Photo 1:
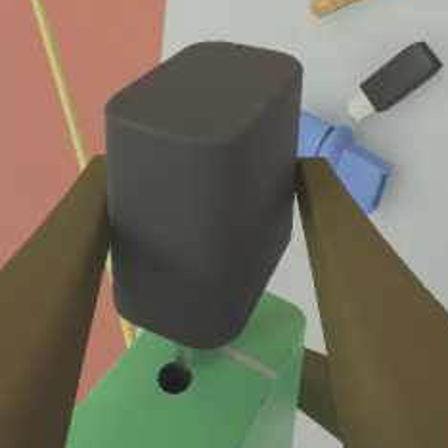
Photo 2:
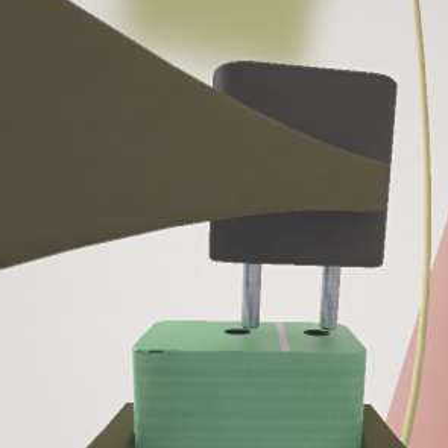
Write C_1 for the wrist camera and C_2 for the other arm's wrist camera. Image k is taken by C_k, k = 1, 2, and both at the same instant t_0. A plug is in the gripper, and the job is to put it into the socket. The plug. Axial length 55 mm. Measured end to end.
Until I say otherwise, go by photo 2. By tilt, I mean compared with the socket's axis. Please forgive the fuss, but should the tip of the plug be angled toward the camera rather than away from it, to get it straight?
No
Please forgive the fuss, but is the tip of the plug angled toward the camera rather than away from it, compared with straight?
Yes
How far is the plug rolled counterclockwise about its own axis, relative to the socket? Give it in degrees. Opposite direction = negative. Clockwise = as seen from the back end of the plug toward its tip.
6
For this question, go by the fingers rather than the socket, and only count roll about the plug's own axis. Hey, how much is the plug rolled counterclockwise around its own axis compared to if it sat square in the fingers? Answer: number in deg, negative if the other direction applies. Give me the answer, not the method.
-26
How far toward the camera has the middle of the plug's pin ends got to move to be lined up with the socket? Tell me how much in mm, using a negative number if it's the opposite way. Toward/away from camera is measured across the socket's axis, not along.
1
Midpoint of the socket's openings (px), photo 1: (202, 340)
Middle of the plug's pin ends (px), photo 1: (208, 325)
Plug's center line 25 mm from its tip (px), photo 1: (210, 223)
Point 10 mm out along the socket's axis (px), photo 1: (203, 302)
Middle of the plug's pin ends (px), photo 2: (289, 328)
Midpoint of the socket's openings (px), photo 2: (277, 332)
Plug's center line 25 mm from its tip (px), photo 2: (294, 222)
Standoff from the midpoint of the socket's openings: 1 mm
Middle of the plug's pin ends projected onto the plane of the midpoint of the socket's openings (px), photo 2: (289, 332)
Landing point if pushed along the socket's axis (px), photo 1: (208, 328)
